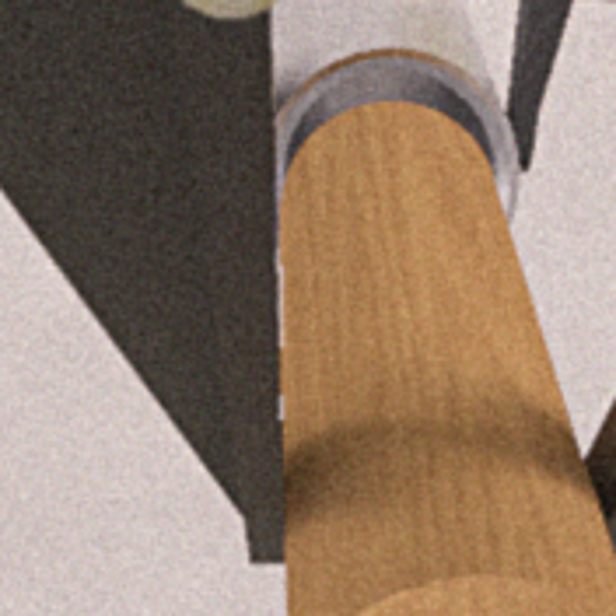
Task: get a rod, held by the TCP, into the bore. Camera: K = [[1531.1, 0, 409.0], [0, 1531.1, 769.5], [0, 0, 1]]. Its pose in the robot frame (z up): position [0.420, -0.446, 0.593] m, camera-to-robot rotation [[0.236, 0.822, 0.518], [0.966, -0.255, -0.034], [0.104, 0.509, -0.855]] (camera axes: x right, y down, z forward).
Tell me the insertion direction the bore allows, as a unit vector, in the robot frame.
[-0.15, 0.07, -0.99]

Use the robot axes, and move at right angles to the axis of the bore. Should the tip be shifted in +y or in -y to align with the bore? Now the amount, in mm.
+y, 0.8 mm

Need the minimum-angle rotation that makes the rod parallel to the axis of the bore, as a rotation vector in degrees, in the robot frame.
[0, 0, 0]

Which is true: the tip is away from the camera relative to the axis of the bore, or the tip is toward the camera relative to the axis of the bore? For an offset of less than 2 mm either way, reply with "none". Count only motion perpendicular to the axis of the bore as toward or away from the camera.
none
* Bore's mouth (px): (390, 186)
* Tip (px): (389, 215)
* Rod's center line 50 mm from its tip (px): (415, 372)
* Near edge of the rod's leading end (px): (371, 103)
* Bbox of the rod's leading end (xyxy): [280, 101, 498, 319]
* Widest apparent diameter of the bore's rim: 219 px
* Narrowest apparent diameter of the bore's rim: 213 px
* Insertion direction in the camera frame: [-0.07, -0.64, 0.76]
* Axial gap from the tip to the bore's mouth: 11.9 mm
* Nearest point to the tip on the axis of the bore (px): (395, 216)
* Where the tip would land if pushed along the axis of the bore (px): (384, 186)
